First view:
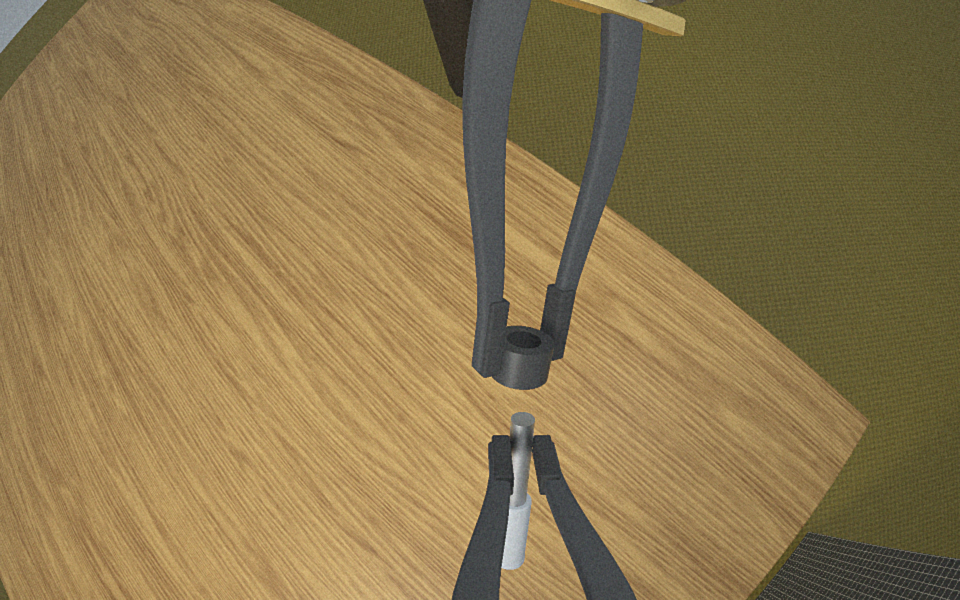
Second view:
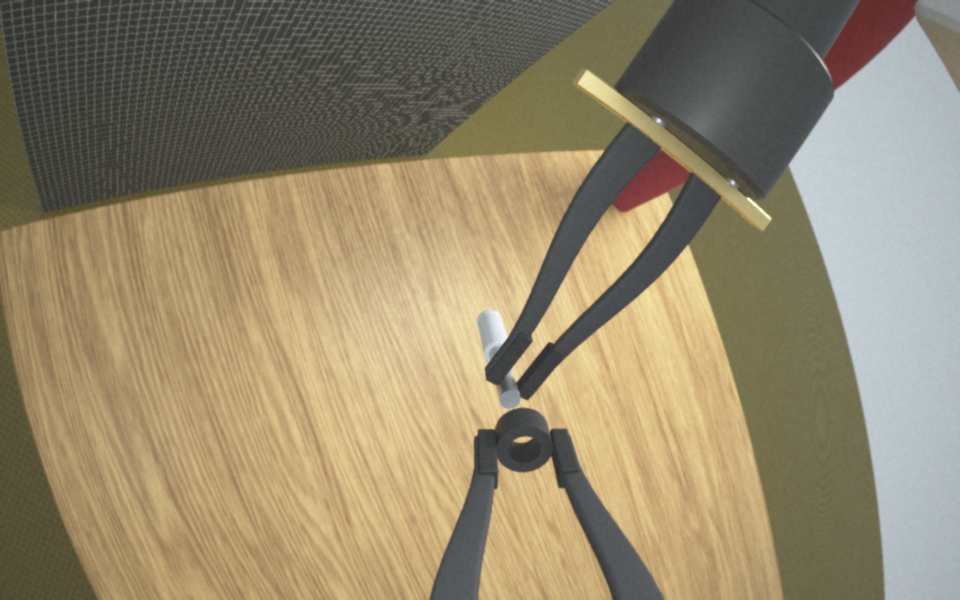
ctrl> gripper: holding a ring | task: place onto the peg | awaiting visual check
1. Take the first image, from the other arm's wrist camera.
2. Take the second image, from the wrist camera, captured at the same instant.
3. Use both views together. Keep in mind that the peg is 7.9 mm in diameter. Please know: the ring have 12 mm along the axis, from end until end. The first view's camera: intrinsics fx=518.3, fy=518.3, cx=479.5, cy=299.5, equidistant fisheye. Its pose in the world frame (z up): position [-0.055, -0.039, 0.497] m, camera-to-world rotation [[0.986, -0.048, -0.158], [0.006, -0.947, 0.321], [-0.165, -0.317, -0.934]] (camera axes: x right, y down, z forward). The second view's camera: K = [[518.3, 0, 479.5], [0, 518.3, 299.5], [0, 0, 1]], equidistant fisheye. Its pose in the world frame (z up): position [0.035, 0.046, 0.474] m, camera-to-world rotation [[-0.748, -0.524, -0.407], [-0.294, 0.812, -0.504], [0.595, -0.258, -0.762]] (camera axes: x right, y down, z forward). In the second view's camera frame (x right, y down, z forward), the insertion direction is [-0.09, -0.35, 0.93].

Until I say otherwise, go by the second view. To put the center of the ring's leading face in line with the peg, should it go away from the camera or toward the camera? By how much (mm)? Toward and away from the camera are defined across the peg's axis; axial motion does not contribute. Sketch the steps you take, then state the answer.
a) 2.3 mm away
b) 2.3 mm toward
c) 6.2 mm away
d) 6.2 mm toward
The second view: leading end at (521, 430), peg at (509, 399)
The first view: leading end at (518, 373), peg at (522, 419)
Let g be the gap along the axis, d the offset away from the second view's camera, and s the offset to the right in the second view
s ≈ 1.2 mm
In the second view it looks 11.1 mm out along the axis: 0.54 g + 0.84 d = 11.1
In the first view it looks 13.8 mm out along the axis: 0.8 g + 0.36 d - 0.49 s = 13.8
Solving: g = 16.9 mm, d = 2.3 mm
=> b

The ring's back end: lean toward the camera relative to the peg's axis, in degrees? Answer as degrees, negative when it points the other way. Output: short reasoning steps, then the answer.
Leading end at (521, 430)
10 mm back along its center line: (524, 446)
If it were straight, that would be at (526, 447)
The difference has a component of 1.3 px toward the camera
At about 2.38 px/mm, that's 1.3 / 2.38 = 0.5 mm
Its back end leans asin(0.5 / 10) = 3° that way, so its leading end points away from the camera
=> +3

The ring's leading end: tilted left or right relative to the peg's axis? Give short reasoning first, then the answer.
Leading end at (521, 430)
10 mm back along its center line: (524, 446)
If it were straight, that would be at (526, 447)
The difference has a component of 1.9 px left
At about 3.07 px/mm, that's 1.9 / 3.07 = 0.6 mm
Its back end leans asin(0.6 / 10) = 3° that way, so its leading end points right
=> Right
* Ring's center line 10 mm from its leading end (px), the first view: (523, 345)
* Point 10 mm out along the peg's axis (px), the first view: (525, 393)
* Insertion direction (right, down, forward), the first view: [-0.02, 0.91, 0.41]
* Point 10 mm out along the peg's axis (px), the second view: (513, 414)
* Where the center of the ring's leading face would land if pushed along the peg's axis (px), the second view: (514, 404)
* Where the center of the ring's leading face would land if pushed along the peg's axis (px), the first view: (515, 417)

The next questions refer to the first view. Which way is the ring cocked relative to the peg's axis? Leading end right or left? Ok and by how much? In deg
Left, 5 deg

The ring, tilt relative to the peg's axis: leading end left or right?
Left
